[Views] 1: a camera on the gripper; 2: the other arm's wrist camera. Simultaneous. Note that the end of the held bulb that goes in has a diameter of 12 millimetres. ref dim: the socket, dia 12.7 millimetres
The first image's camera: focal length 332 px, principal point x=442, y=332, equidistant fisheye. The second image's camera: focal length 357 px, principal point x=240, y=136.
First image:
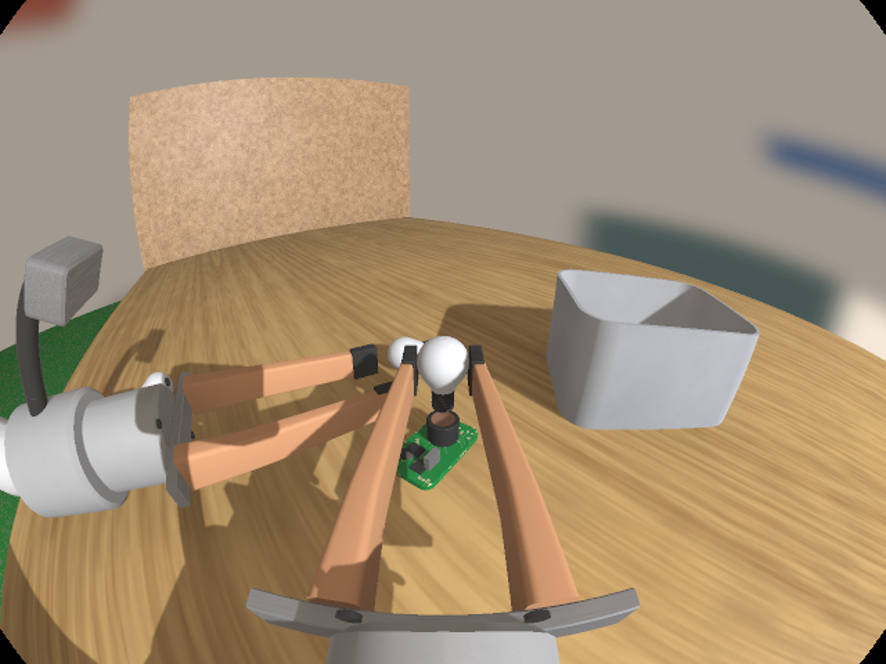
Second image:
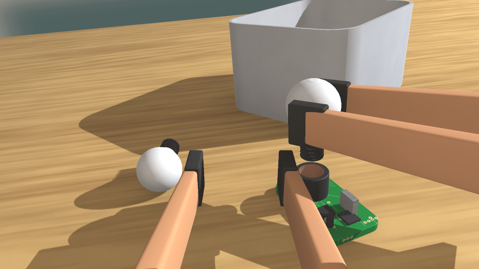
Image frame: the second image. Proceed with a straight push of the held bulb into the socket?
Yes. It's lined up and straight, so push it straight in.
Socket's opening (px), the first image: x=442, y=418
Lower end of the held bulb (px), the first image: x=442, y=406
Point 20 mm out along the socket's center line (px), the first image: x=442, y=388
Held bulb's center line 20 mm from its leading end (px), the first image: x=442, y=374
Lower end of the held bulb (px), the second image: x=311, y=155
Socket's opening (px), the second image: x=311, y=170
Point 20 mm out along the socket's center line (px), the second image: x=312, y=135
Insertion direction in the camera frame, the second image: [0.07, 0.89, 0.46]
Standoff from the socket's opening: 8.8 mm
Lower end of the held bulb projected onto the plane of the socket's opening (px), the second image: x=311, y=170
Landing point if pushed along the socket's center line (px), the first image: x=442, y=418
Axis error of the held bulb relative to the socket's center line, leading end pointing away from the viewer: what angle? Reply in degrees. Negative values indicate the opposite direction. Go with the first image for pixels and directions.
0.0
